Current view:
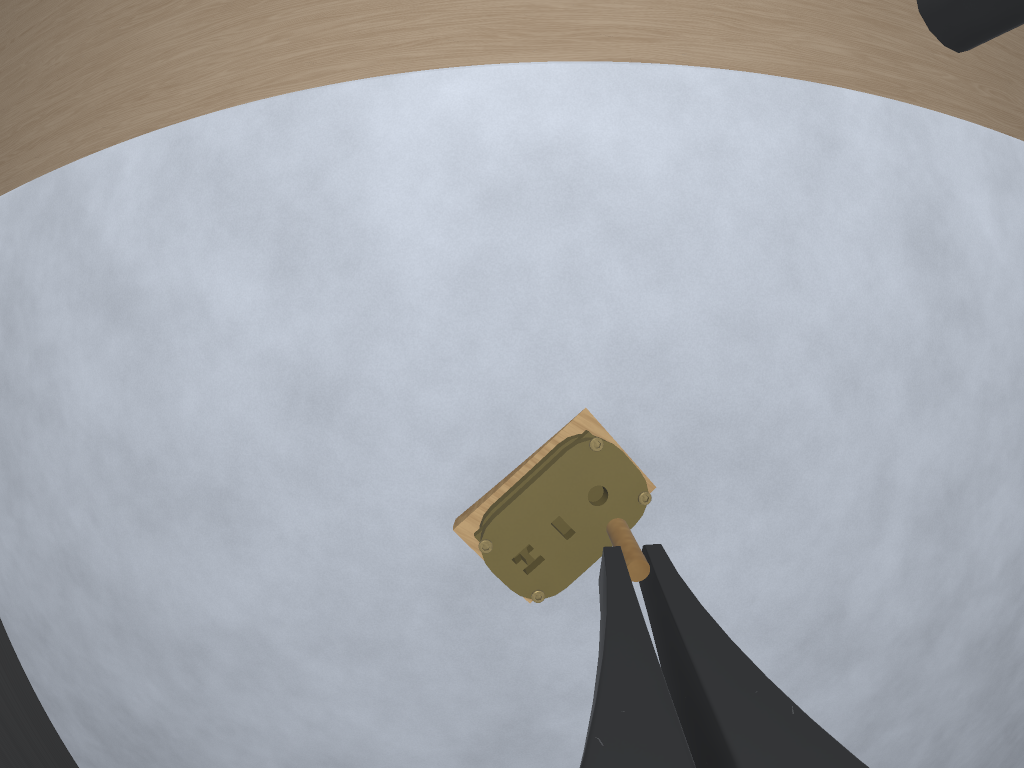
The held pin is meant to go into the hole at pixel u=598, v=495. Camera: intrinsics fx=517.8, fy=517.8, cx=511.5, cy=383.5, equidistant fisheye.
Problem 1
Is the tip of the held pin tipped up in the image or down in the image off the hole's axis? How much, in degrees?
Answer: Up, 8°
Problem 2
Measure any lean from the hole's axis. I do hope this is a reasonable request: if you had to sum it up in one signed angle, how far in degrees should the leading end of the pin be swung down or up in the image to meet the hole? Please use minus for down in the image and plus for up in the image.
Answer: -8°
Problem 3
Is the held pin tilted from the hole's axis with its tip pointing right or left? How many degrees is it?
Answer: Right, 5°
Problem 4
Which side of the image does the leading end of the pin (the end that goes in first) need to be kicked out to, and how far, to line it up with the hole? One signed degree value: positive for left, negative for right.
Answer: 5°
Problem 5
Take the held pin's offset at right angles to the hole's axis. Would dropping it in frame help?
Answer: No
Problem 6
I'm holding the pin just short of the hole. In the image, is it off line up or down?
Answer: down
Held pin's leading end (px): (616, 528)
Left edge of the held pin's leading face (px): (606, 528)
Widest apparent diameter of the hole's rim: 21 px
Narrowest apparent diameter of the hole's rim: 20 px
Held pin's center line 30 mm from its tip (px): (637, 570)
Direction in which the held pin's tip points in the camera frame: [-0.02, -0.16, 0.99]
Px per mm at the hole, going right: 2.7
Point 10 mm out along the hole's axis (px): (605, 502)
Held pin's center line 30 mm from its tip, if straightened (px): (646, 557)
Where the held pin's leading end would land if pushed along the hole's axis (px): (606, 518)
